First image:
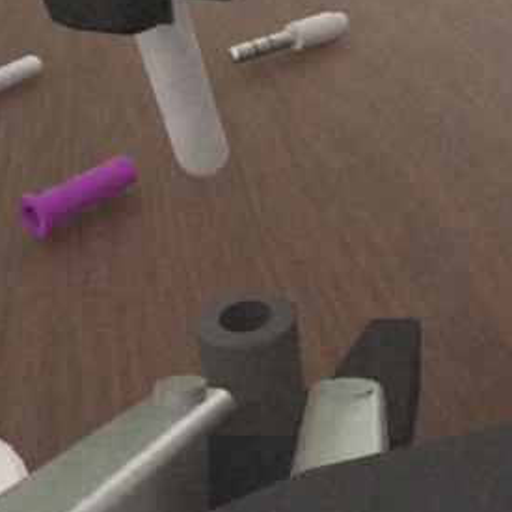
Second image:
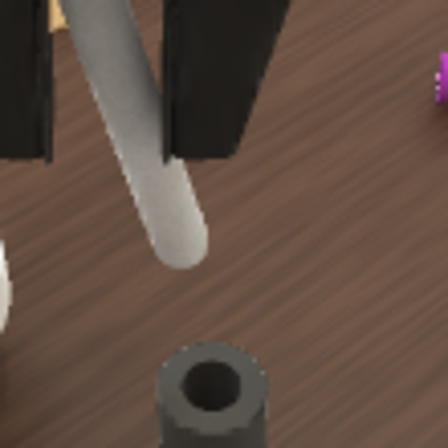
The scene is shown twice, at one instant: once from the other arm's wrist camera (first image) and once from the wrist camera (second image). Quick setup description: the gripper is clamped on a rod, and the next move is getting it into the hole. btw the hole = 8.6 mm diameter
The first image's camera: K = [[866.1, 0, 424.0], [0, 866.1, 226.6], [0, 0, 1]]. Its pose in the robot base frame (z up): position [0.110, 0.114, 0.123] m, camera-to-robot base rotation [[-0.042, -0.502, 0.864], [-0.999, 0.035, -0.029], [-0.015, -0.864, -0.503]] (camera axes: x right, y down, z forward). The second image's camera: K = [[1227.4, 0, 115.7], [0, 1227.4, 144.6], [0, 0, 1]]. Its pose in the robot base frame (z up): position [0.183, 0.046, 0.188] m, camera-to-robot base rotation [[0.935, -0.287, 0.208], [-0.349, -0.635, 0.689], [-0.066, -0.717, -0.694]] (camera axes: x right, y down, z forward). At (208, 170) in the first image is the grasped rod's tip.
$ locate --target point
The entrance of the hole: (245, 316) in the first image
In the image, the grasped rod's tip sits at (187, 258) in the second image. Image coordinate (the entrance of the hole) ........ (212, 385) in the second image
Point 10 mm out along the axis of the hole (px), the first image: (237, 262)
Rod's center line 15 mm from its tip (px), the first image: (179, 78)
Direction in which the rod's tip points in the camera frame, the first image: [0.09, 0.75, 0.66]
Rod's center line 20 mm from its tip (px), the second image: (147, 148)
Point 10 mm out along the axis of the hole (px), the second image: (211, 342)
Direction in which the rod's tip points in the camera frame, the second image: [0.27, 0.70, 0.66]
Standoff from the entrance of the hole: 27 mm
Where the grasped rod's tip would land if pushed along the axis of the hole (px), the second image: (191, 382)
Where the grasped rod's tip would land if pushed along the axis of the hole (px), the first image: (232, 325)
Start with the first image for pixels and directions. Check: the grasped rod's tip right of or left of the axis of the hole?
Left
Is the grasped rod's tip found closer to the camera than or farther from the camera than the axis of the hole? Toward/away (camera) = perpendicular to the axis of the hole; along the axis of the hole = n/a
Closer
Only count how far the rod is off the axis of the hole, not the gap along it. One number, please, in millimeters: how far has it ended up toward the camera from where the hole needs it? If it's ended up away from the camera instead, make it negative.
+2 mm
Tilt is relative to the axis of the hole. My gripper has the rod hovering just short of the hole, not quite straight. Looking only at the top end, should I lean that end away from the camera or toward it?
Away from the camera.
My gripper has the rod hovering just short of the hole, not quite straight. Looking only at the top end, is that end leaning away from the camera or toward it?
Toward the camera.
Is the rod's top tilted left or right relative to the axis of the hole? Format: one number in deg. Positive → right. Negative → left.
-7
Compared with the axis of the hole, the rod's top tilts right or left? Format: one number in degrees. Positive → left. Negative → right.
7
